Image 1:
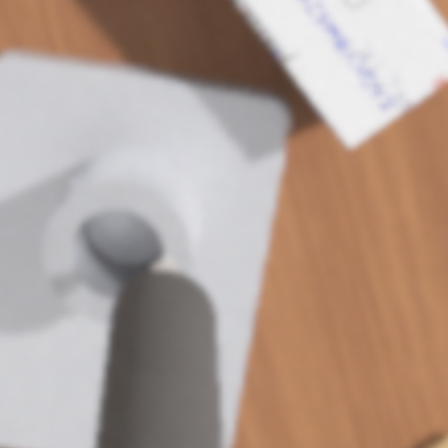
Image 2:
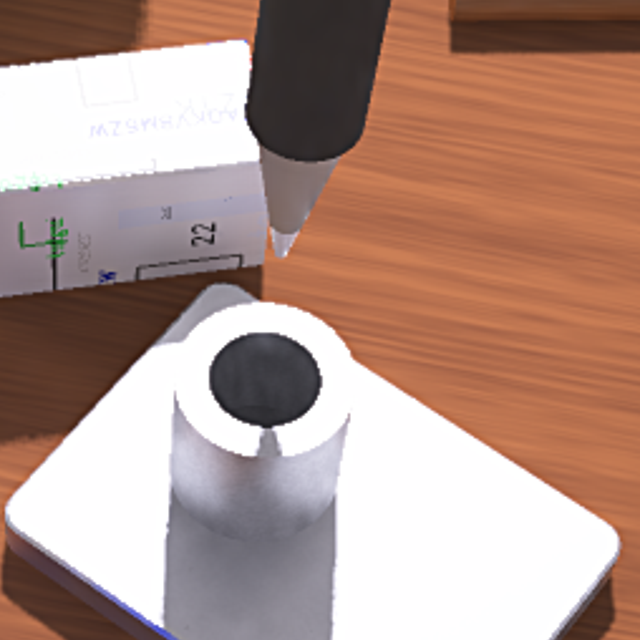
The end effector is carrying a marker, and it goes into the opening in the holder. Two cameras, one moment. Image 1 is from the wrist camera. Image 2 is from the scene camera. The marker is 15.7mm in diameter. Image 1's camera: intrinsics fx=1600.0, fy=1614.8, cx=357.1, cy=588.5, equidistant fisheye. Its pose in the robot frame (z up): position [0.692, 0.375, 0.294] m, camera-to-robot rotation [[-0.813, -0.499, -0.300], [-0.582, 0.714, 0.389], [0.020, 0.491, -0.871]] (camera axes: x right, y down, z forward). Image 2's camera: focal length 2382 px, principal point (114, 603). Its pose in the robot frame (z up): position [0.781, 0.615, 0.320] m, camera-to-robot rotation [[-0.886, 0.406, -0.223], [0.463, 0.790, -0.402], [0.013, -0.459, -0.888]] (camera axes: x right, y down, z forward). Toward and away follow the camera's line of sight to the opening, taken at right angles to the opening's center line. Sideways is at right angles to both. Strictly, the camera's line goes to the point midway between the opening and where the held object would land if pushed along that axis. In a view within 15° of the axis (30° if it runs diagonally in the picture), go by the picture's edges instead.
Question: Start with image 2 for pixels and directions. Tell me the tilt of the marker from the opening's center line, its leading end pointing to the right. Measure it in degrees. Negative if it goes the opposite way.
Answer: -2

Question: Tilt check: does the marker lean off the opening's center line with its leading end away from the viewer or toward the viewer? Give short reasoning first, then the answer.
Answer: If it were straight, the marker would be seen about 36° from end-on
It's seen about 40° from end-on
Its back end leans 40 - 36 = 4° away from the viewer, so its leading end points toward the viewer
Answer: toward

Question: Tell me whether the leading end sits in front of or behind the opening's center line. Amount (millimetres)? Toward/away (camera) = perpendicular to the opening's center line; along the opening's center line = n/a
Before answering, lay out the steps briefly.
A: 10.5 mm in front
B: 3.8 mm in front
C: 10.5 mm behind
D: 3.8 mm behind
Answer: Image 2: leading end at (280, 253), opening at (265, 379)
Image 1: leading end at (165, 261), opening at (117, 254)
Let g be the gap along the axis, d the offset away from image 2's camera, and s the offset to the right in image 2
s ≈ -0.1 mm
In image 2 it looks 17.4 mm out along the axis: 0.54 g + 0.84 d = 17.4
In image 1 it looks -1.7 mm out along the axis: 0.32 g - 0.64 d + 0.7 s = -1.7
Solving: g = 15.9 mm, d = 10.5 mm
Answer: C
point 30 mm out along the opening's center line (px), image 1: (94, 313)
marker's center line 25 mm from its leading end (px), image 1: (163, 315)
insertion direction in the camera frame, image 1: [-0.02, -0.49, 0.87]
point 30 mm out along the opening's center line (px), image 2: (280, 255)
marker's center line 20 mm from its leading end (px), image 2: (297, 156)
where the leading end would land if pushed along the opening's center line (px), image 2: (272, 317)
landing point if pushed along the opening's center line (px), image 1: (174, 233)
